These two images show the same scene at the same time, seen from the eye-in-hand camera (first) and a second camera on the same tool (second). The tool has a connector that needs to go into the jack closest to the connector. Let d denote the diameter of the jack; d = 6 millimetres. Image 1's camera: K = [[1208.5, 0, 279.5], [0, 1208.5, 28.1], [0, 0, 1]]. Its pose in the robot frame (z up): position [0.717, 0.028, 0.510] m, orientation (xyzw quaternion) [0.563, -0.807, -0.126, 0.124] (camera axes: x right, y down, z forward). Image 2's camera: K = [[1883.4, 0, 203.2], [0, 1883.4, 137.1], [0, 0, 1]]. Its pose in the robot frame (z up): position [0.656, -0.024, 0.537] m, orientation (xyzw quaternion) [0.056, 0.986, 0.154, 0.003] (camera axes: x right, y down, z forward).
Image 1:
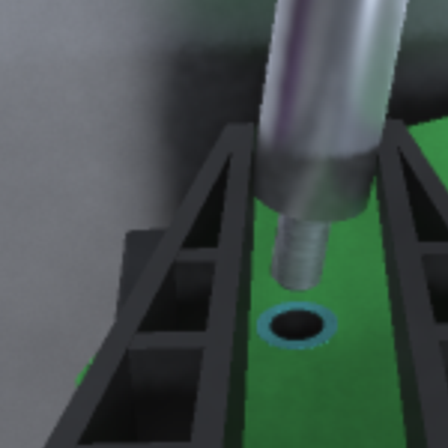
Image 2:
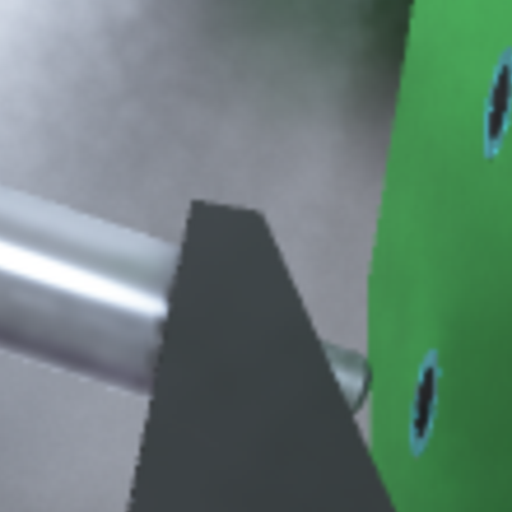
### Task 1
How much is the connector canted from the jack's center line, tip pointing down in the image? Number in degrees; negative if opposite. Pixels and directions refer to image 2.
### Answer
9
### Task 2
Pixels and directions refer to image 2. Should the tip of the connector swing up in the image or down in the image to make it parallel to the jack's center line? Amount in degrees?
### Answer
9 deg up
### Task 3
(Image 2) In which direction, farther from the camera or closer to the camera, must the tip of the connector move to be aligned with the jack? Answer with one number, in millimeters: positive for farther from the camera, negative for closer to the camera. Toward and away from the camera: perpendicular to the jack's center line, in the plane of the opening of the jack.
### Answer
-0.5
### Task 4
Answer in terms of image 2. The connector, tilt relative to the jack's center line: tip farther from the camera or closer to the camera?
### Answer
Farther
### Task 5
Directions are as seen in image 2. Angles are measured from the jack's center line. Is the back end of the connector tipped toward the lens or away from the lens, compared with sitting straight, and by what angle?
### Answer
Toward the lens, 6°
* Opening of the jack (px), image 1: (297, 324)
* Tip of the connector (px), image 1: (294, 281)
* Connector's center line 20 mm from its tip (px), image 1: (323, 112)
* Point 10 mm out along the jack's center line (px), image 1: (293, 243)
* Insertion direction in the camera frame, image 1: [0.04, 0.94, 0.35]
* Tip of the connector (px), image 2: (362, 390)
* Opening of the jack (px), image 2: (424, 402)
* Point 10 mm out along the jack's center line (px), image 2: (303, 382)
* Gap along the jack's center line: 5.1 mm
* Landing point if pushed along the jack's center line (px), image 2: (423, 400)
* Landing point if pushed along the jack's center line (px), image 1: (296, 322)
